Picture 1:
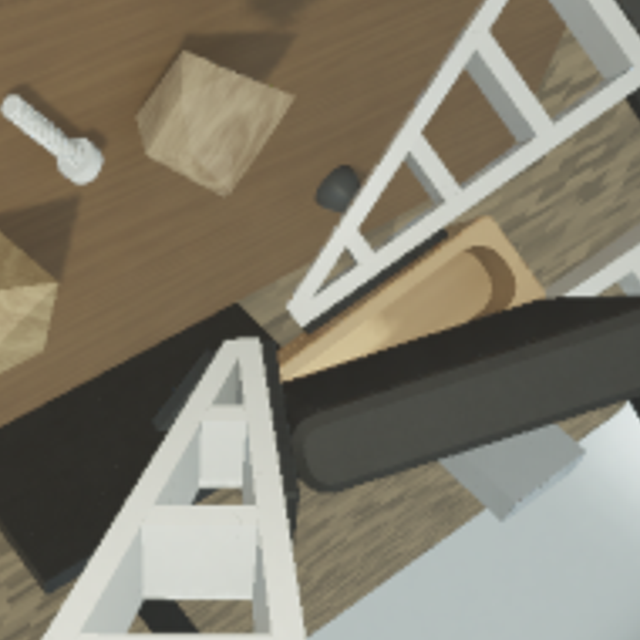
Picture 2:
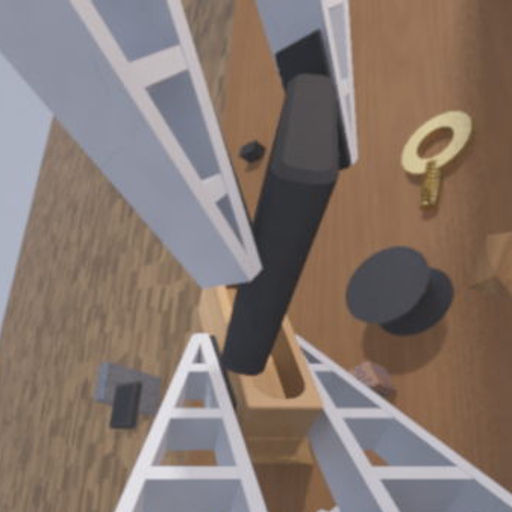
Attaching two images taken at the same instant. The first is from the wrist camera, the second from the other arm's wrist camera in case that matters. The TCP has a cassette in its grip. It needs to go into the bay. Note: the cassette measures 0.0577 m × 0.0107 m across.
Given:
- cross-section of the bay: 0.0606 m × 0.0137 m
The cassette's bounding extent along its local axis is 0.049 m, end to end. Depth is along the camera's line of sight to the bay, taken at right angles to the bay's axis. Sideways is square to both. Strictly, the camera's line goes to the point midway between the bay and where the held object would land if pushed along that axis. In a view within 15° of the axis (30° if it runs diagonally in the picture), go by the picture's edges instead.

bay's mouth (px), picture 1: (372, 362)
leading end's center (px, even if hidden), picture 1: (409, 371)
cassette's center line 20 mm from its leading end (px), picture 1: (443, 379)
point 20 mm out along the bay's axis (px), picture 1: (400, 367)
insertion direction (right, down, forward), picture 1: [0.02, -0.09, 1.00]
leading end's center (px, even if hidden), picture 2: (252, 304)
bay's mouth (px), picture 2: (257, 318)
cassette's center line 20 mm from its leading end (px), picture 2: (271, 242)
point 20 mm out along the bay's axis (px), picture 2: (275, 262)
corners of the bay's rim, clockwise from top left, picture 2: (217, 259), (257, 259), (311, 398), (257, 398)
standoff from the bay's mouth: 8 mm
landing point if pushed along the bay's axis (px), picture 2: (246, 325)
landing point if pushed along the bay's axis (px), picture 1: (397, 368)
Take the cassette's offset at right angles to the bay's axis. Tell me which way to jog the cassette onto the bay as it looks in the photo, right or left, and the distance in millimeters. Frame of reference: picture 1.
Left, 5 millimeters
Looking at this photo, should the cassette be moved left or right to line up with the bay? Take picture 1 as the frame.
It should be moved left.
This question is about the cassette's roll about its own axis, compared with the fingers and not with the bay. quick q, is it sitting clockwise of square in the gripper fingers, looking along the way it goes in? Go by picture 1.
no
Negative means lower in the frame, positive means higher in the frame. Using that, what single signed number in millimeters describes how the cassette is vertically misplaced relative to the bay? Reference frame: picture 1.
-1 mm
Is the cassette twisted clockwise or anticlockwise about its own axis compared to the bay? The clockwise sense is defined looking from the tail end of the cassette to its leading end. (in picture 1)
clockwise
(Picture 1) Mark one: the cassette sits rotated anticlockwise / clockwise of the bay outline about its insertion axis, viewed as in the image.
clockwise
